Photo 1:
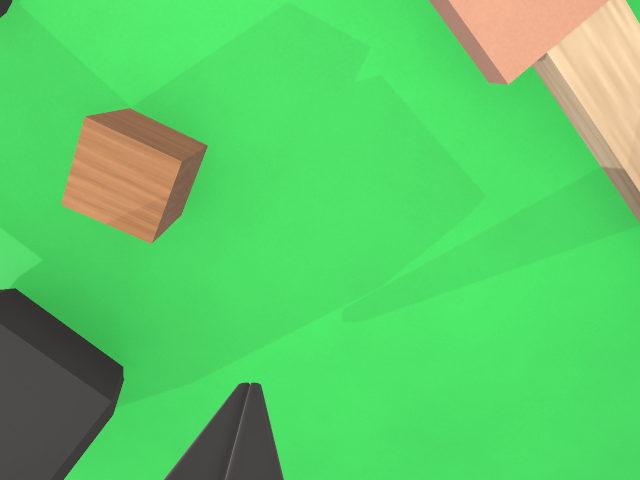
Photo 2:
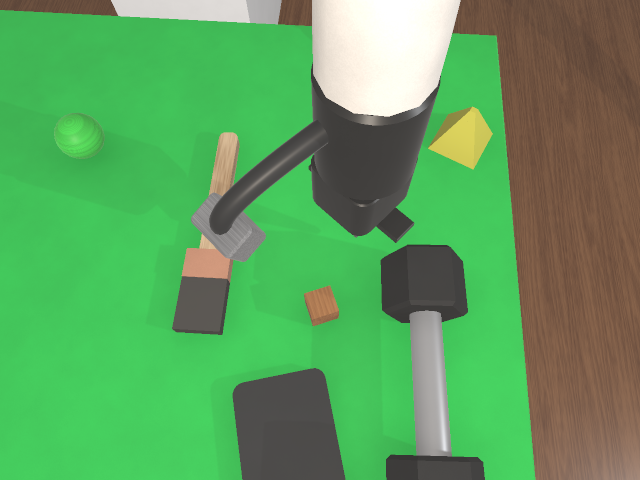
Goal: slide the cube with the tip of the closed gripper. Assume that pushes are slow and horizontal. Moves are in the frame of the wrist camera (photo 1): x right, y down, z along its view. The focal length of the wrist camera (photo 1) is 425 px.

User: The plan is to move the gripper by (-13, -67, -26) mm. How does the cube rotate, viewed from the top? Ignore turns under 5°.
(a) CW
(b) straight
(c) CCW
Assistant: c
